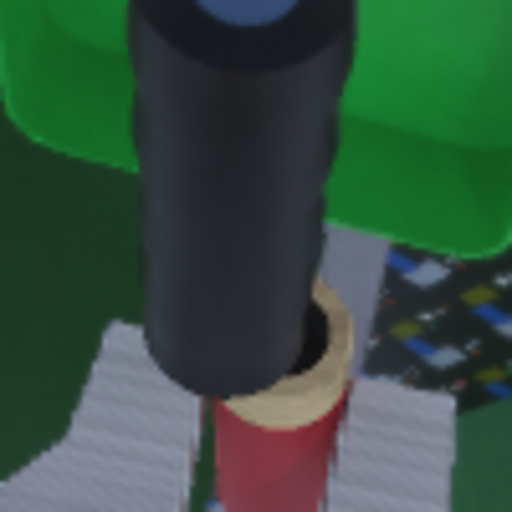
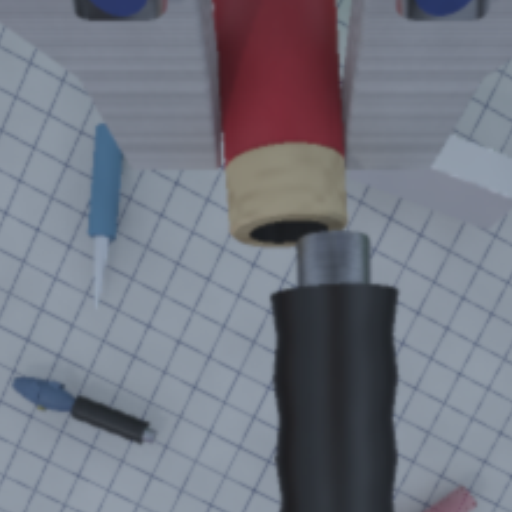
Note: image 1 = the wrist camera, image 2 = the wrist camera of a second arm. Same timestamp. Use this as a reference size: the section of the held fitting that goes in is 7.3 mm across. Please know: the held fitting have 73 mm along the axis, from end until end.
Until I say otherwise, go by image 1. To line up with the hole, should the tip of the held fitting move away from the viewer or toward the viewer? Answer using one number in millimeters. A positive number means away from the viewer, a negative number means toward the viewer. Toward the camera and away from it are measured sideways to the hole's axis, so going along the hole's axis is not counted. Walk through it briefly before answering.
Image 1: tip at (222, 355), hole at (281, 332)
Image 2: tip at (333, 239), hole at (288, 232)
Let g be the gap along the axis, d the offset away from image 1's camera, and s the offset to the right in image 1
s ≈ -4.8 mm
In image 1 it looks -2.1 mm out along the axis: 0.45 g + 0.89 d + 0.04 s = -2.1
In image 2 it looks 1.0 mm out along the axis: 0.96 g + 0.27 d + 0.04 s = 1.0
Solving: g = 2.2 mm, d = -3.2 mm
Answer: 3.2
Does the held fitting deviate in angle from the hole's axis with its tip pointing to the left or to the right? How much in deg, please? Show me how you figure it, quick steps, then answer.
Tip at (222, 355)
30 mm back along its center line: (236, 120)
If it were straight, that would be at (212, 134)
The difference has a component of 23.2 px to the right
At about 16.71 px/mm, that's 23.2 / 16.71 = 1.4 mm
Its back end leans asin(1.4 / 30) = 3° that way, so its tip points to the left
Answer: 3° left
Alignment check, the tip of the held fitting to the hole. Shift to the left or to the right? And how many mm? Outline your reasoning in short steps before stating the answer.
Tip at (222, 355), hole at (281, 332)
Gap along the axis ≈ 2.1 mm
Pushed straight in, it lands at (222, 366)
Its miss has a component of 58.1 px to the left
Scale that way ≈ 11.99 px/mm
Offset = 58.1 / 11.99 = 4.8 mm
Answer: 4.8 mm right
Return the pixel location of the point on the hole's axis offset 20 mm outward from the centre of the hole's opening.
(288, 199)
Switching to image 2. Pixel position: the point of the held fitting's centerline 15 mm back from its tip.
(335, 395)
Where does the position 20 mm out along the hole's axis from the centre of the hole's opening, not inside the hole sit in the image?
(301, 426)
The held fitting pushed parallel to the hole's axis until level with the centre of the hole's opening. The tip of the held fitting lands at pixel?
(331, 217)
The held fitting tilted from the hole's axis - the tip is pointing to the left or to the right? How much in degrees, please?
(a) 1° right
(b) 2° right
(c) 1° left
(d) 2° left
b
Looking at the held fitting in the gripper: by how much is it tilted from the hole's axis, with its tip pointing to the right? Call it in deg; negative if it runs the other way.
2
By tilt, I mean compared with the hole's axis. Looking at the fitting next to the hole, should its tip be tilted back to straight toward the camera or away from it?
Its tip should be tilted back away from the camera.
